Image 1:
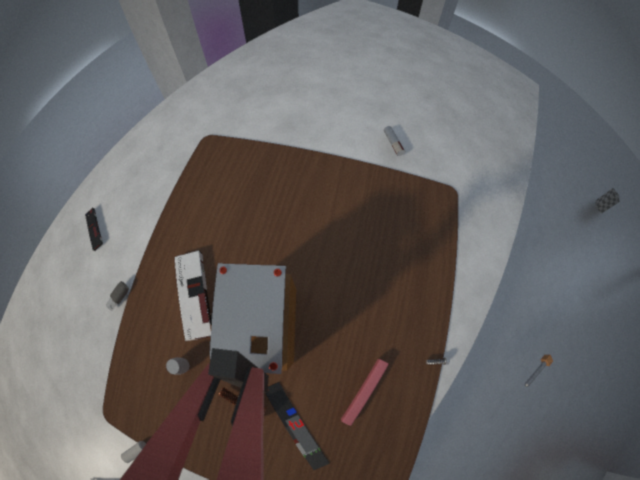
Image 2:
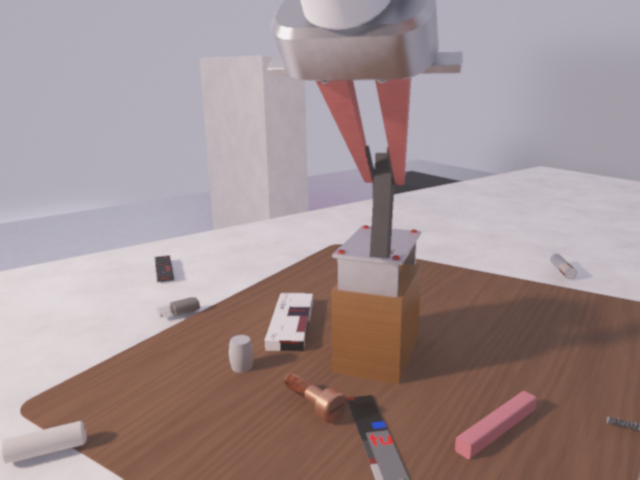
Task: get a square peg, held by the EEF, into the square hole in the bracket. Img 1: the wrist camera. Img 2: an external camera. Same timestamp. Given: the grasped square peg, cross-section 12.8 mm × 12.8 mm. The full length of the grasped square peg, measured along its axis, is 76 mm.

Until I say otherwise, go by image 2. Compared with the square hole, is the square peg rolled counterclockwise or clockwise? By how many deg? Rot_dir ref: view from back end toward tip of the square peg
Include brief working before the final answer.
Across its tip, its midline runs from (371, 256) to (388, 258)
Matched to the square hole, that would run from (371, 256) to (388, 258)
So it's rolled about 0°
Answer: 0 degrees

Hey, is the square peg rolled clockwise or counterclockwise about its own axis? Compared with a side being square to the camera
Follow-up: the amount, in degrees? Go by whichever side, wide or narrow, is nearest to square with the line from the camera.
Clockwise, 14 degrees

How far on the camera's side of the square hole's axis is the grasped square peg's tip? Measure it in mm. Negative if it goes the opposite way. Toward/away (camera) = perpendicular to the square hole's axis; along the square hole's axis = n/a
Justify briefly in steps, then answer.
Tip at (380, 257), square hole at (386, 250)
Gap along the axis ≈ 4.4 mm
Pushed straight in, it lands at (379, 263)
Its miss has a component of 12.3 px toward the camera
Scale that way ≈ 0.45 px/mm
Offset = 12.3 / 0.45 = 27.3 mm
Answer: 27.3

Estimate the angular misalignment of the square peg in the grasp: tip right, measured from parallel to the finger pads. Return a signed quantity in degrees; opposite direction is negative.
1

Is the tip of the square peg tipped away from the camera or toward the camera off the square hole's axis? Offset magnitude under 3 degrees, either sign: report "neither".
Toward
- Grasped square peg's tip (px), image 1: (259, 383)
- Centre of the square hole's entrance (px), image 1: (258, 345)
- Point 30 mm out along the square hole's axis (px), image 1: (248, 346)
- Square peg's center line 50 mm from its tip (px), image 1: (239, 372)
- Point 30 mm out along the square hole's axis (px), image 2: (386, 214)
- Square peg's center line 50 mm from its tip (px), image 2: (383, 189)
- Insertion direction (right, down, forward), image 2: [0.02, 0.95, 0.31]
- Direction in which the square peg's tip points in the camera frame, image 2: [-0.05, 1.00, 0.04]
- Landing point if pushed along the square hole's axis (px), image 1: (260, 382)

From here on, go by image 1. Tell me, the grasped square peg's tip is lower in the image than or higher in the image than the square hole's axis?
Lower

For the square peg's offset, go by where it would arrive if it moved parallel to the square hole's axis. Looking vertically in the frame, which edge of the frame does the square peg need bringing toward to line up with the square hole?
The top edge
